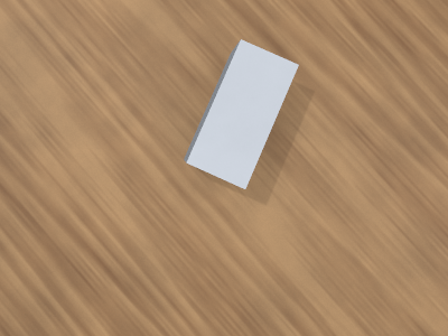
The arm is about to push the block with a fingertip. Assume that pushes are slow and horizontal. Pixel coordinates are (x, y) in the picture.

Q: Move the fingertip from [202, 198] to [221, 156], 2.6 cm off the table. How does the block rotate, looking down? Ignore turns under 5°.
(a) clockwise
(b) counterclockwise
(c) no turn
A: c
